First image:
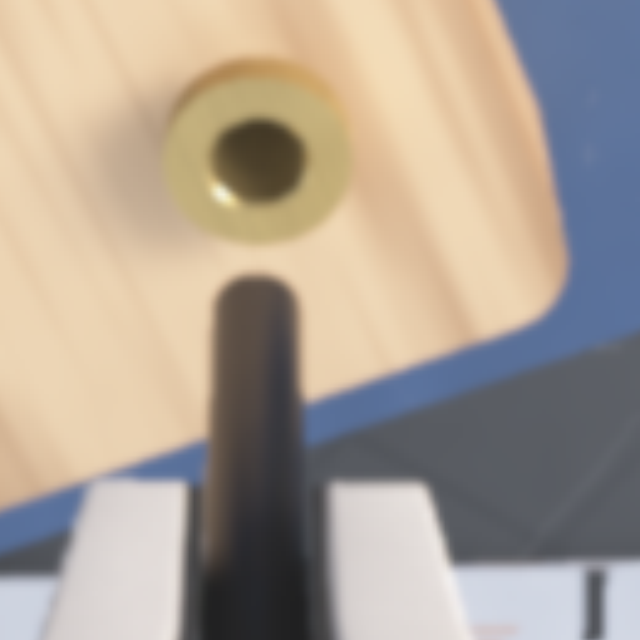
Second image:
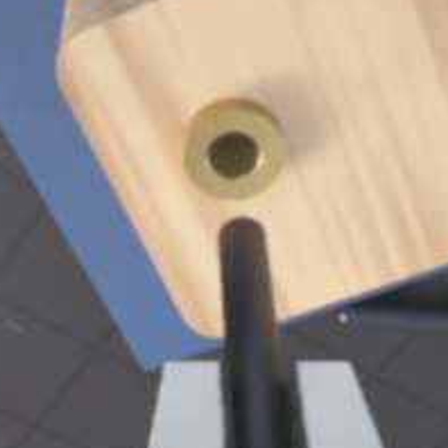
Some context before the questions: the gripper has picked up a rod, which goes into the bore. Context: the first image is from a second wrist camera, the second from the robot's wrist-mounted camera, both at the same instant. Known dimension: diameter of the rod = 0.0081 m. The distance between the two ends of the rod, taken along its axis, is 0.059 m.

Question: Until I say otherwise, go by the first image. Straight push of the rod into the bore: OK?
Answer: Yes. It's lined up and straight, so slide it straight in.
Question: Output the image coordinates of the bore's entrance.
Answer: (258, 163)
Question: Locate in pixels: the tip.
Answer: (256, 305)
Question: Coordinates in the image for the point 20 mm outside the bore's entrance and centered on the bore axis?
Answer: (256, 266)
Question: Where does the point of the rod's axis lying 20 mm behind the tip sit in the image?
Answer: (255, 431)
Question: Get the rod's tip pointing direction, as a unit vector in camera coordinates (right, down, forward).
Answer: [0.01, -0.52, 0.85]
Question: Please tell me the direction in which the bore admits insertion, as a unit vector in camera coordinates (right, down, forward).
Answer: [0.01, -0.52, 0.85]
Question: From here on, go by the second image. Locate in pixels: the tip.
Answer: (241, 234)
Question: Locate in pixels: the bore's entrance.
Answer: (233, 156)
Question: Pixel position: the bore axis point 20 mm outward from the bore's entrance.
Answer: (239, 216)
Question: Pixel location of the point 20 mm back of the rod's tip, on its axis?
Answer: (248, 307)
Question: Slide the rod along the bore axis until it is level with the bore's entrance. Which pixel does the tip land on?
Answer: (233, 154)
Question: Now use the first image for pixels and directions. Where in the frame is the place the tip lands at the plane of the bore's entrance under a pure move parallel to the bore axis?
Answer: (258, 167)
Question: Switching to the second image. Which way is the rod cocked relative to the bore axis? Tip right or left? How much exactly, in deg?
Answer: Right, 0.2°
